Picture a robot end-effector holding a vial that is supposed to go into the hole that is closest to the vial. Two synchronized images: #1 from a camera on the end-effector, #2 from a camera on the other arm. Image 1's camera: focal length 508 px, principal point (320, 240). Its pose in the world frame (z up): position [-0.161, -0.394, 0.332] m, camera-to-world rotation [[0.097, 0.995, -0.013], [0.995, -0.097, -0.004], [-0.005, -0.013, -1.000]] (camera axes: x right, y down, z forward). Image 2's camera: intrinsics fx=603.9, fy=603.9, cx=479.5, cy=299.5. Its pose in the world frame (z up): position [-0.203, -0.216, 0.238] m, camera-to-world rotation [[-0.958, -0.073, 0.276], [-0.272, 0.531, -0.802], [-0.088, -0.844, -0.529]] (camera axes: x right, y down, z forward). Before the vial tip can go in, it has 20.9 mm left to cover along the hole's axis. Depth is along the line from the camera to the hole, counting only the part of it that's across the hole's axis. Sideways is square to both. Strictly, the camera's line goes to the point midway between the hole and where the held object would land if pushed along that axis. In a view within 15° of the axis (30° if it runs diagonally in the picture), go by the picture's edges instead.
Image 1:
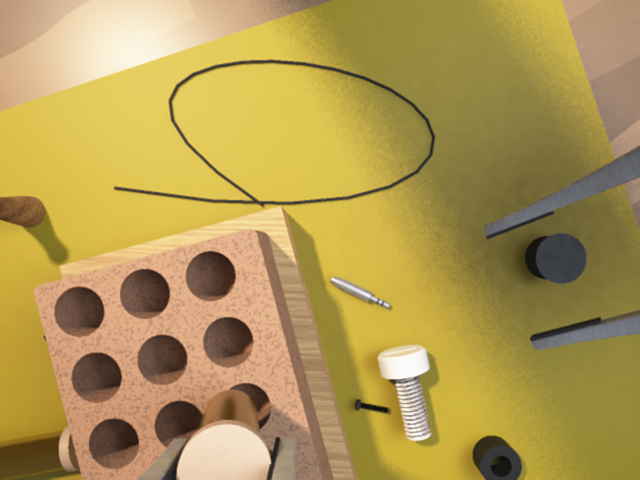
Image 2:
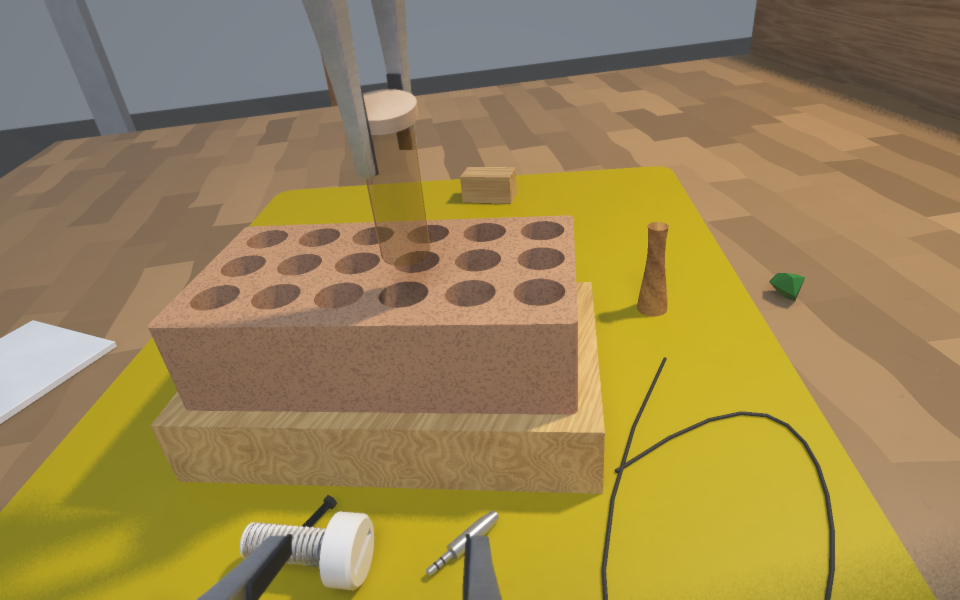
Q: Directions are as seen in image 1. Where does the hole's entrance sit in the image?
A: (245, 408)
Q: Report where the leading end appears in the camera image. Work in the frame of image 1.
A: (230, 416)
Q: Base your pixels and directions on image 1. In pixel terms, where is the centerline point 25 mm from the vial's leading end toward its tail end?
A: (229, 431)
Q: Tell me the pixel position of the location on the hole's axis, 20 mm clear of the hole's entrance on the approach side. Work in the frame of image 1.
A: (238, 422)
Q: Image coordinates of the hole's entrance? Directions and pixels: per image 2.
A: (403, 294)
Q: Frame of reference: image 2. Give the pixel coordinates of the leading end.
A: (405, 252)
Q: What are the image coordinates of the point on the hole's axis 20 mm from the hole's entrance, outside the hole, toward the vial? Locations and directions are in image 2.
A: (396, 257)
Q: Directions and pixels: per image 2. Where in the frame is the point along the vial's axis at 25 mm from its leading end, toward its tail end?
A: (398, 206)
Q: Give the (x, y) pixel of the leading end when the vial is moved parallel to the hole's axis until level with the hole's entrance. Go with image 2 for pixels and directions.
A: (412, 291)
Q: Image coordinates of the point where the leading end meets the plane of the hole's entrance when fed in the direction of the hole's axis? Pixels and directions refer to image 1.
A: (238, 401)
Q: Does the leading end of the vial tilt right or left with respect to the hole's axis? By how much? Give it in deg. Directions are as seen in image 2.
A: 0°
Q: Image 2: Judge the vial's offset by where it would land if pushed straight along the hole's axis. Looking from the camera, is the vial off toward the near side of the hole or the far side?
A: Far side
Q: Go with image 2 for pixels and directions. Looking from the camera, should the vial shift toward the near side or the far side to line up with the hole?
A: Near side
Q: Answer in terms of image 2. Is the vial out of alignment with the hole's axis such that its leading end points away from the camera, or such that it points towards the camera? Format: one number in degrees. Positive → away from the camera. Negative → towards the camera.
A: 10
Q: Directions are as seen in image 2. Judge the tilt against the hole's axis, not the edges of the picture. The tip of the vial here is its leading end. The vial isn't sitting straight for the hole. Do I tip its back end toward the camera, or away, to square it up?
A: Away
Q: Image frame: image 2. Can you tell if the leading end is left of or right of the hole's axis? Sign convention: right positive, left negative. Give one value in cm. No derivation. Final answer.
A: 0.45
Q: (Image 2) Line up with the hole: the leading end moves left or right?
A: Left
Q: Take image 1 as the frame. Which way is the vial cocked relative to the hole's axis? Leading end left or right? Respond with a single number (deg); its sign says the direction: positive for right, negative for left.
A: -5
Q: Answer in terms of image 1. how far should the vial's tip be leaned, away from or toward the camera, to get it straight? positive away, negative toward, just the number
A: -9°
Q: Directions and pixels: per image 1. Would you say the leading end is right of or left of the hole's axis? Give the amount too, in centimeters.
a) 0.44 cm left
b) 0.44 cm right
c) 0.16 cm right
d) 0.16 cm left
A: a
